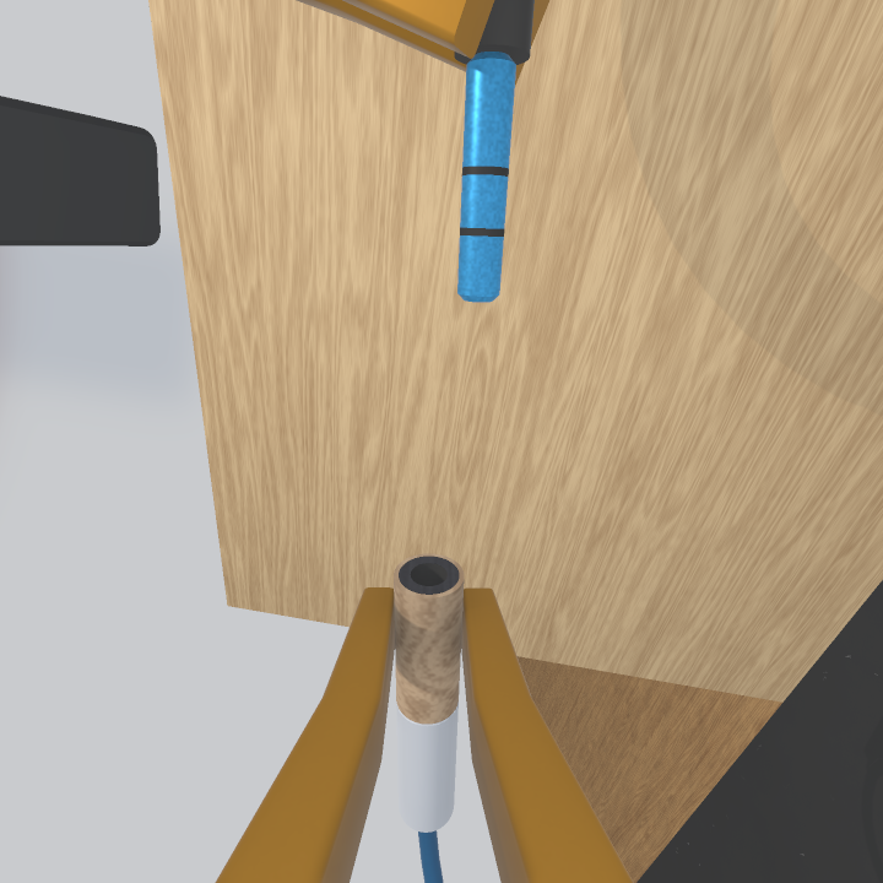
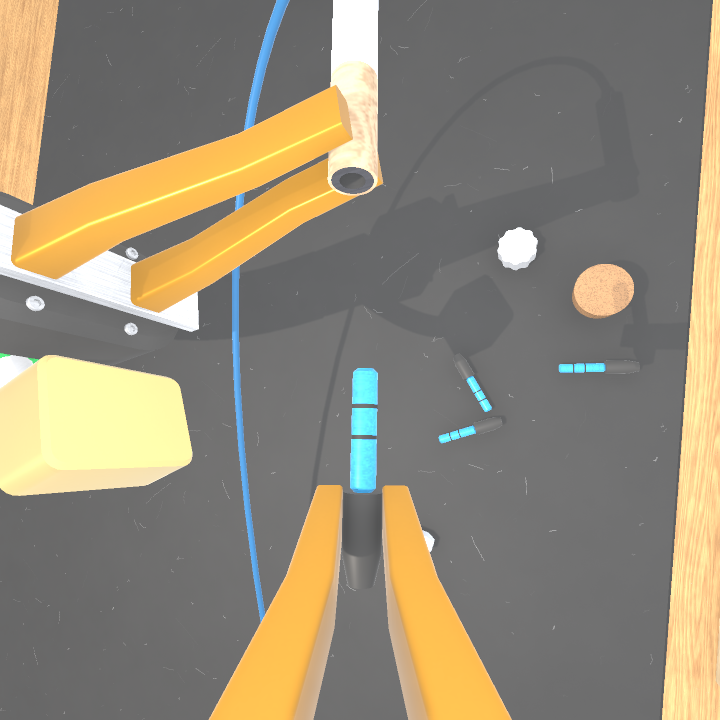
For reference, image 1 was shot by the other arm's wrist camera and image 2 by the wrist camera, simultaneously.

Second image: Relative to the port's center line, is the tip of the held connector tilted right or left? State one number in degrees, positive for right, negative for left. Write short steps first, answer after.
Tip at (365, 369)
50 mm back along its center line: (360, 581)
If it were straight, that would be at (363, 582)
The difference has a component of 2.3 px left
At about 4.32 px/mm, that's 2.3 / 4.32 = 0.5 mm
Its back end leans asin(0.5 / 50) = 1° that way, so its tip points right
=> 1
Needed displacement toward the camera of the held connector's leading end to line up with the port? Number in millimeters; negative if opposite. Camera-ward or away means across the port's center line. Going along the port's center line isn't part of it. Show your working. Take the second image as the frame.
The second image: tip at (365, 369), port at (352, 181)
The first image: tip at (478, 300), port at (429, 574)
Let g be the gap along the axis, d the offset away from the second image's camera, and s the offset to the right in the second image
s ≈ 4.0 mm
In the second image it looks 43.8 mm out along the axis: 0.82 g + 0.57 d - 0.01 s = 43.8
In the first image it looks 6.9 mm across the axis (right is positive): 0.9 d + 0.45 s = 6.9
Solving: g = 49.5 mm, d = 5.7 mm
=> 5.7
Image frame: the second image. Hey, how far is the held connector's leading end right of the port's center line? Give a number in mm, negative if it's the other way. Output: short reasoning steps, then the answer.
Tip at (365, 369), port at (352, 181)
Gap along the axis ≈ 49.4 mm
Pushed straight in, it lands at (367, 194)
Its miss has a component of 14.8 px right
Scale that way ≈ 3.68 px/mm
Offset = 14.8 / 3.68 = 4.0 mm
=> 4.0
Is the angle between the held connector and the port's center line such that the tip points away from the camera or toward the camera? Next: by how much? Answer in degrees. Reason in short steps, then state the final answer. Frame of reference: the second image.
If it were straight, the held connector would be seen about 80° from end-on
It's seen about 81° from end-on
Its back end leans 81 - 80 = 1° away from the camera, so its tip points toward the camera
=> Toward, 1°
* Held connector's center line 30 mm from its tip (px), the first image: (491, 56)
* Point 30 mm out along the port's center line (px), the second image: (350, 288)
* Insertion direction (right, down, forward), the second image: [0.01, -0.98, 0.20]
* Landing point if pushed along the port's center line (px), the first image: (465, 571)
